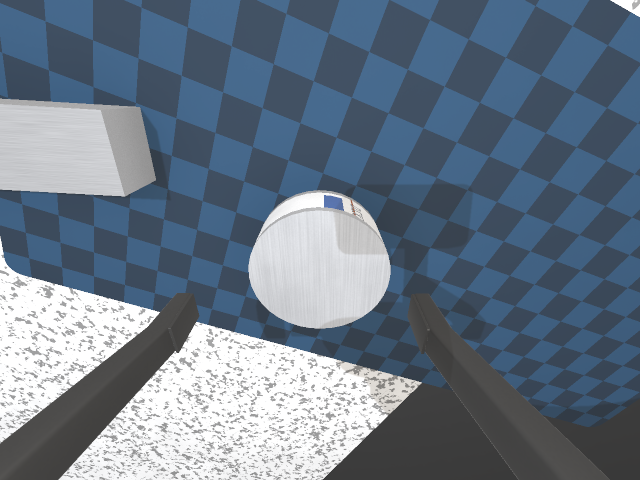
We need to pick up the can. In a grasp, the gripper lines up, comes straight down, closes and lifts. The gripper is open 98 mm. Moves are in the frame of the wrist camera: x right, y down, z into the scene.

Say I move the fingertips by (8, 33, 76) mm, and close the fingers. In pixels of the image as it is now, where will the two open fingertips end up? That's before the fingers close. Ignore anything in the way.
(253, 326) and (387, 326)

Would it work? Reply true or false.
false

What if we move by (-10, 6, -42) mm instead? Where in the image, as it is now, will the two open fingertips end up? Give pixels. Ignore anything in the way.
(107, 355) and (419, 357)

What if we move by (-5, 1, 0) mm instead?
(185, 307) and (397, 308)

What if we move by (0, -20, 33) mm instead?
(221, 256) and (390, 256)

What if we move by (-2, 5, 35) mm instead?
(219, 298) and (386, 298)

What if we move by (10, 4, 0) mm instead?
(218, 314) and (431, 314)

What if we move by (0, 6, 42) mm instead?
(226, 298) and (387, 299)

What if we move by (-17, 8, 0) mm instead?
(159, 321) and (371, 322)
